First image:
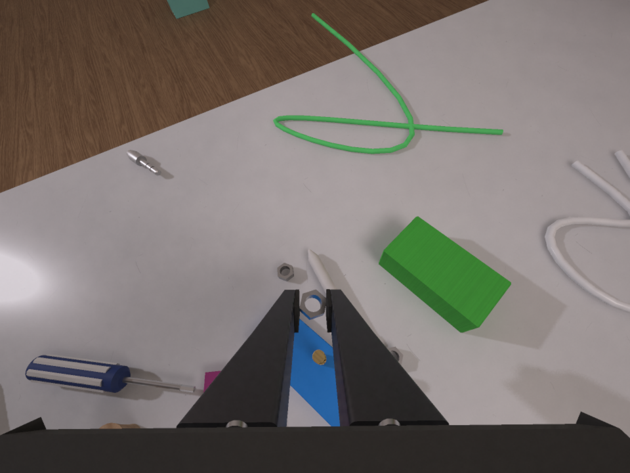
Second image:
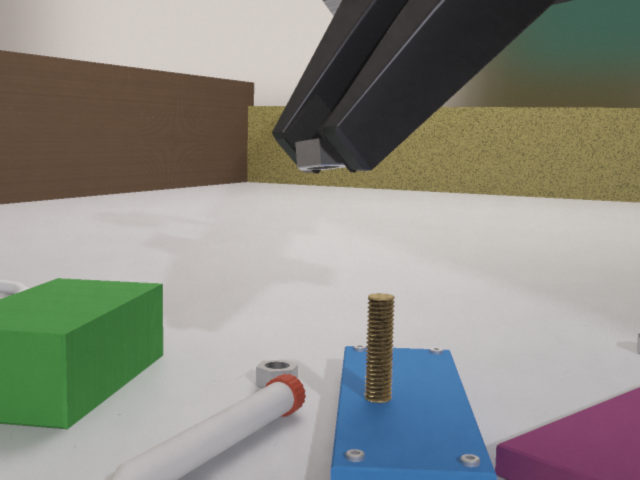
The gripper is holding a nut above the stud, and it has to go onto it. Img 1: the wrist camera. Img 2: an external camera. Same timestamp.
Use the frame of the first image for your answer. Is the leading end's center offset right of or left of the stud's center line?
Left
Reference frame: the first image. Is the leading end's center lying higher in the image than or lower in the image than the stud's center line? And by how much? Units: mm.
Higher, 22.6 mm
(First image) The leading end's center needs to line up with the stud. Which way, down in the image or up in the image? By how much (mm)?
Down, 22.6 mm
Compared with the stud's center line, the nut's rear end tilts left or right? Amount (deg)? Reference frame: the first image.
Right, 9 degrees
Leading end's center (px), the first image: [312, 306]
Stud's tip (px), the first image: [318, 356]
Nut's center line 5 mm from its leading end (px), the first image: [313, 304]
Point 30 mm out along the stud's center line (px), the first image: [315, 353]
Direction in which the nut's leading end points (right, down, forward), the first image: [-0.09, 0.44, 0.89]
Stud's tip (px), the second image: [381, 295]
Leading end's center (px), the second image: [323, 167]
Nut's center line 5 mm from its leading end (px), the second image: [321, 148]
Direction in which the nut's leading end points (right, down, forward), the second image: [0.07, 1.00, 0.01]
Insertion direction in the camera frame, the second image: [-0.02, 0.99, 0.13]
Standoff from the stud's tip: 36.6 mm
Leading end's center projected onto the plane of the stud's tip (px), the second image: [320, 305]
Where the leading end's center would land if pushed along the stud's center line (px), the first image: [316, 318]
